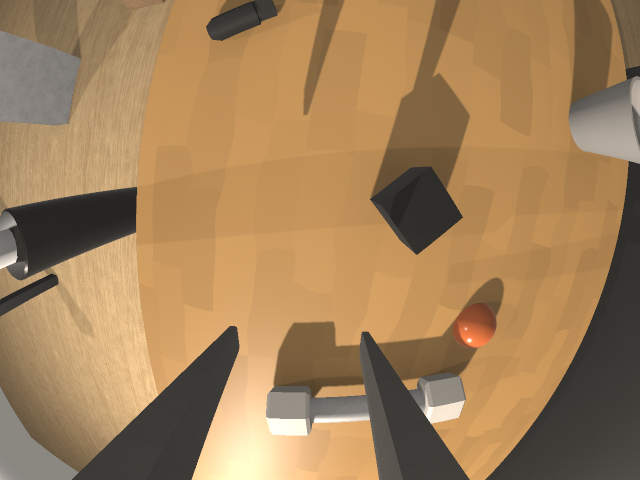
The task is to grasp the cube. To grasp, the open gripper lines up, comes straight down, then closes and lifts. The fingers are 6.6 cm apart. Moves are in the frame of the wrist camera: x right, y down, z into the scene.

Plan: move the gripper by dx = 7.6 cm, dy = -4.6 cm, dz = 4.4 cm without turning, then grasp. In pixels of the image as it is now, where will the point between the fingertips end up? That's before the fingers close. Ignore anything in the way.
(414, 250)

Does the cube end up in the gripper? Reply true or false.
false

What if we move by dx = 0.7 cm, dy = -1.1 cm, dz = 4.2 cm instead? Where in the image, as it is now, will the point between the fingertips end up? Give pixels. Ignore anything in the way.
(313, 304)

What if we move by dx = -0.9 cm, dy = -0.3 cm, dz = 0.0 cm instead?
(282, 335)

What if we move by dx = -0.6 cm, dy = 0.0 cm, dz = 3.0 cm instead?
(291, 324)

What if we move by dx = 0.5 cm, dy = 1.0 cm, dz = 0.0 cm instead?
(308, 357)
